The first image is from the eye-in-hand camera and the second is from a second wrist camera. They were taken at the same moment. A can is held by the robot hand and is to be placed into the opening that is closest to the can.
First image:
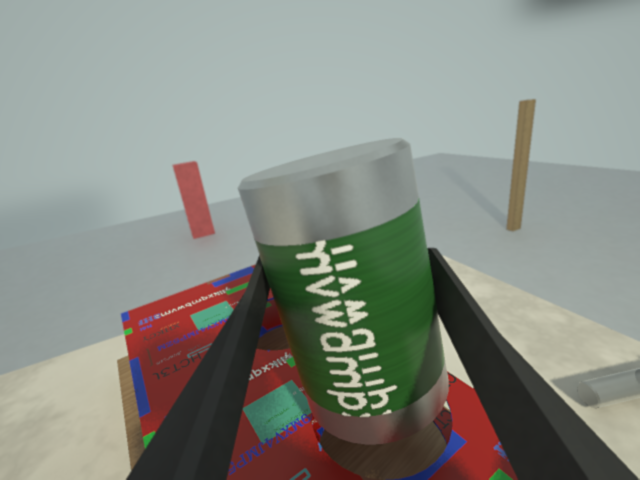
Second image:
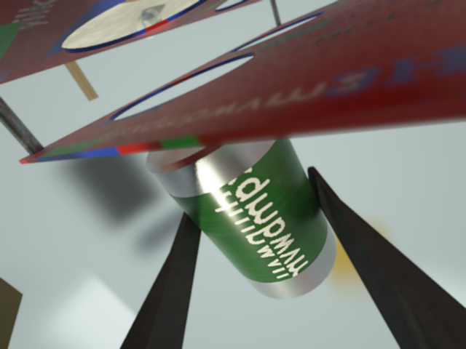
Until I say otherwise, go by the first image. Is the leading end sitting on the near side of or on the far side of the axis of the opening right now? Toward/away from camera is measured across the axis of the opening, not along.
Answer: Near side
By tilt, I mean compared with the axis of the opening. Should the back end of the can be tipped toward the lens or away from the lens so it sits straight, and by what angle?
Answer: Toward the lens, 3°
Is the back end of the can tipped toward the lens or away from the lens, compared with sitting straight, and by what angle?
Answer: Away from the lens, 3°
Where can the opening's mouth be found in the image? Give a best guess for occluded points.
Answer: [379, 408]
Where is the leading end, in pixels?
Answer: [376, 385]
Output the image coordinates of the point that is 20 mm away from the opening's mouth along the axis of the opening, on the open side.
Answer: [376, 374]
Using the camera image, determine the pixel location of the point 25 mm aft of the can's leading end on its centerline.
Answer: [364, 336]
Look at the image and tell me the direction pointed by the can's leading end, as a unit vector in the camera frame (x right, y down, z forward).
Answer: [0.24, 0.92, 0.30]
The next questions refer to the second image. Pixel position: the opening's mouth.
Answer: [184, 88]
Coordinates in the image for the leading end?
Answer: [201, 121]
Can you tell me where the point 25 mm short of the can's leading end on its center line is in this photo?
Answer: [230, 165]
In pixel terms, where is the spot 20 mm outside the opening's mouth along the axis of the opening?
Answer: [205, 132]
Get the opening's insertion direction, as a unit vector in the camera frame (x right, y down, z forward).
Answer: [-0.37, -0.81, -0.46]
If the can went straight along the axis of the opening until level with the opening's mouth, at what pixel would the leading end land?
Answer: [185, 87]
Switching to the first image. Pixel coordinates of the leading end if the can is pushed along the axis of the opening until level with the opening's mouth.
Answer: [377, 409]
